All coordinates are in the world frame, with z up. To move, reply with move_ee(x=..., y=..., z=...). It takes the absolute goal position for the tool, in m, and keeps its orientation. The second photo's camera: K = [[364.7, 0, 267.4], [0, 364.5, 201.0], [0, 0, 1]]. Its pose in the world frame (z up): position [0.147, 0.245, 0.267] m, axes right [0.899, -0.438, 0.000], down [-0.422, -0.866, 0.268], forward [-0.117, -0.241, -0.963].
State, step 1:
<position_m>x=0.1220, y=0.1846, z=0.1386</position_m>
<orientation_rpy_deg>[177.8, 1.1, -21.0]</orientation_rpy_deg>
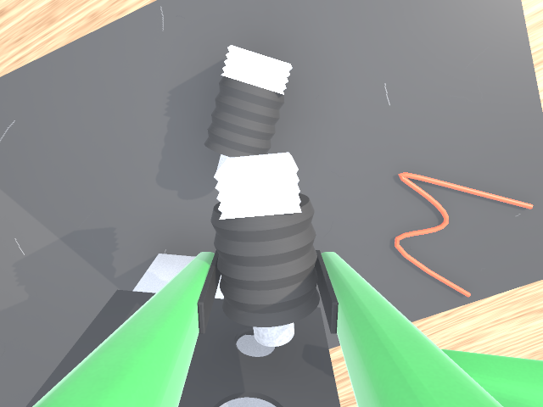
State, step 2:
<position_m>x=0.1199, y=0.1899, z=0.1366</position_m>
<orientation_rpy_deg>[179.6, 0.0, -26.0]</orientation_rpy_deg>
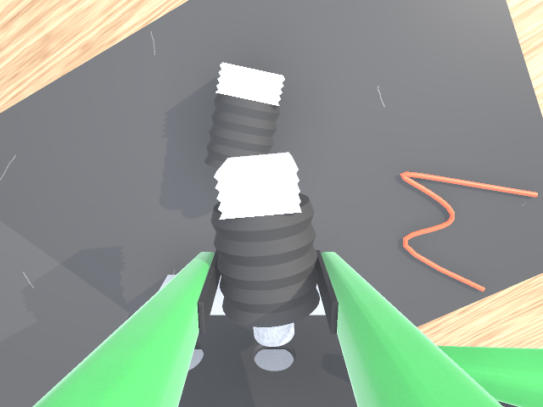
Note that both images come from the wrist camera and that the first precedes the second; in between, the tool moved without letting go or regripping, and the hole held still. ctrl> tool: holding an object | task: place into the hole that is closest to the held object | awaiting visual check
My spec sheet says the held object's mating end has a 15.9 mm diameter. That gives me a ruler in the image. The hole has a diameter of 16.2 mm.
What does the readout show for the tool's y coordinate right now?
0.1899
